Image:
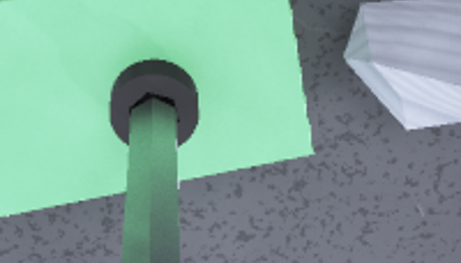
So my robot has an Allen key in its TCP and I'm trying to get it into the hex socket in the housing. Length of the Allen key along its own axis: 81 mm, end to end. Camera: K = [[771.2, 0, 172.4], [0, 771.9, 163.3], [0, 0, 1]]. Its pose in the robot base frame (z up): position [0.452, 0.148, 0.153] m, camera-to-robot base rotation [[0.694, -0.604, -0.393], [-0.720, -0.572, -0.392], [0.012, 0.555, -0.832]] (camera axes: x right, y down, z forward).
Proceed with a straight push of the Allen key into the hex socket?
Not yet. Roll the Allen key 11° counterclockwise, as seen from its back end. Then slide it straight in.
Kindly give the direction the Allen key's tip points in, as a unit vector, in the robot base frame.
[0.00, 0.00, -1.00]
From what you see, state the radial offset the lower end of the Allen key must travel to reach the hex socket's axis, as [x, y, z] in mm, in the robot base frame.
[0.0, 0.0, 0.0]
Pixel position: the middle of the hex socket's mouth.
(154, 115)
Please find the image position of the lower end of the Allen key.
(154, 118)
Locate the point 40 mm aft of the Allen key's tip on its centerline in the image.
(151, 258)
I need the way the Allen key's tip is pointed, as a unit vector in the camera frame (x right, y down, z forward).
[-0.01, -0.56, 0.83]
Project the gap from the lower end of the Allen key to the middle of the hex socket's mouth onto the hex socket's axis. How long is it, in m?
0.0011 m
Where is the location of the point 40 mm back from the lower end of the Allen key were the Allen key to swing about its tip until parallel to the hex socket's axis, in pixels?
(151, 258)
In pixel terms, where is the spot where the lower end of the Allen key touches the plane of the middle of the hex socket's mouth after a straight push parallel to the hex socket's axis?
(154, 115)
